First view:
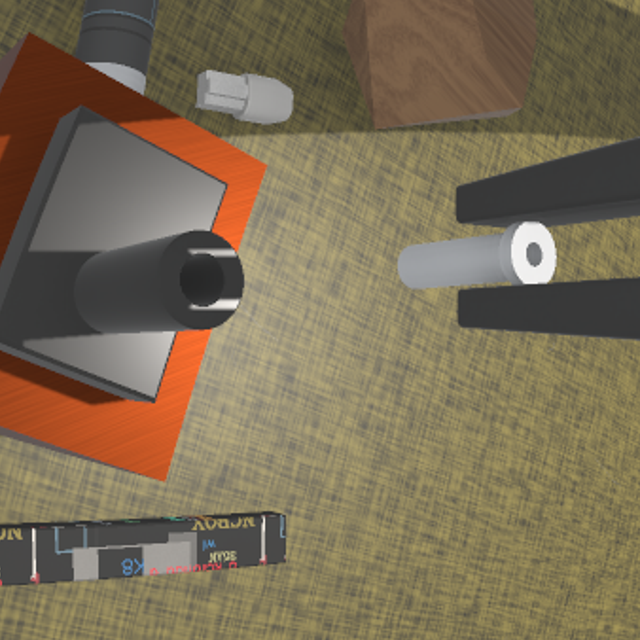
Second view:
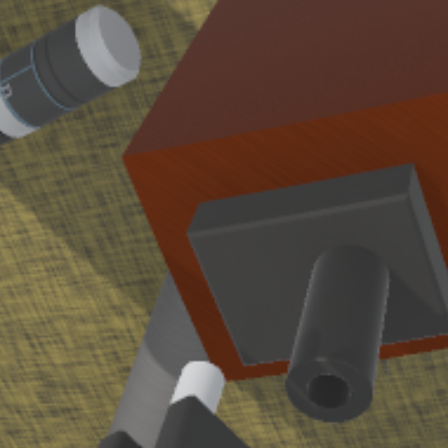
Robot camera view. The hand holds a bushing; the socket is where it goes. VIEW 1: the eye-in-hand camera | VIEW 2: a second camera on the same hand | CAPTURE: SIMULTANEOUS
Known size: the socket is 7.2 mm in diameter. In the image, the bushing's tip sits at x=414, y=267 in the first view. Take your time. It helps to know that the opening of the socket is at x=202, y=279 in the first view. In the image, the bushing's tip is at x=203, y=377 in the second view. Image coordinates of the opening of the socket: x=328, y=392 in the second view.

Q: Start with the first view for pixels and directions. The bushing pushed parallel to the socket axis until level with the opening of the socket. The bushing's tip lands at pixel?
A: x=332, y=275
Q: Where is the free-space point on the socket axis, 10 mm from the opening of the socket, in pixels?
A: x=238, y=274
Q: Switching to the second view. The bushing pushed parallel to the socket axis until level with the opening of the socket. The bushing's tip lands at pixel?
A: x=230, y=299
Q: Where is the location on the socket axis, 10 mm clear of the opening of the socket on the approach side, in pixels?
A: x=320, y=433
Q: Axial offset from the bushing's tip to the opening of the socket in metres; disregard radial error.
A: 0.0193 m
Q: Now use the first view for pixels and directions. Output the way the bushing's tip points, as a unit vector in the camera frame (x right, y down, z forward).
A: [-0.70, 0.01, 0.71]
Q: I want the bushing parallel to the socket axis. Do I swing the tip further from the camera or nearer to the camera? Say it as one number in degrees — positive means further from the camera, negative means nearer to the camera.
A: 0
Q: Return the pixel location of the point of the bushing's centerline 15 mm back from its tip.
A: x=491, y=258
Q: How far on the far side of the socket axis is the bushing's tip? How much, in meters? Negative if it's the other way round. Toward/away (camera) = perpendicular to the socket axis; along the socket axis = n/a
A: +0.0227
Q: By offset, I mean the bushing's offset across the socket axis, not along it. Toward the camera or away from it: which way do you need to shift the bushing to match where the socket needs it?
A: Toward
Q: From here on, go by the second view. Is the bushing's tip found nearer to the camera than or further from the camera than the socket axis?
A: Nearer
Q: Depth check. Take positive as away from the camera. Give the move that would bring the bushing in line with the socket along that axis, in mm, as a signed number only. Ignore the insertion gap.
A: +13.3
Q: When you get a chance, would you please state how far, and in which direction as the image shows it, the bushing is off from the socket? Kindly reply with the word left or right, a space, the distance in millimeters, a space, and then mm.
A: left 18.5 mm
